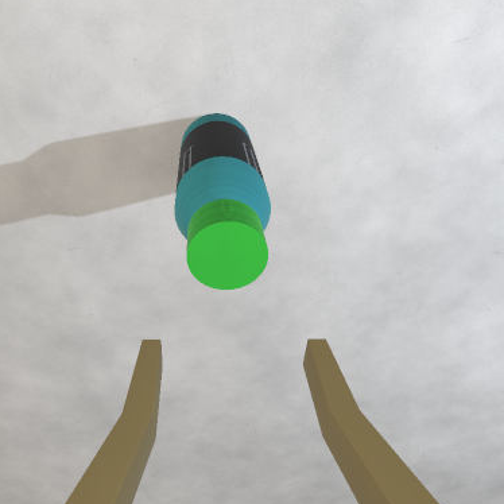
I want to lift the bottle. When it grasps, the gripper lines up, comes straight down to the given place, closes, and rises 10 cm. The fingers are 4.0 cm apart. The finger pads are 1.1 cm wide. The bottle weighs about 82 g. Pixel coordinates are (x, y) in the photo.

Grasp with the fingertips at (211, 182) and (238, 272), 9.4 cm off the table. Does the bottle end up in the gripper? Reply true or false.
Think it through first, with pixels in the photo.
Way in: clear.
The fingers overlap it by 1.7 cm from their tips.
Width at the pads: 2.7 cm
Once gripped, the pads press on it head-on.
Weight: about 82 g
Center of mass: (219, 184), 0.1 cm horizontally from the middle of where it's gripped
The pads can hold that.
Answer: true
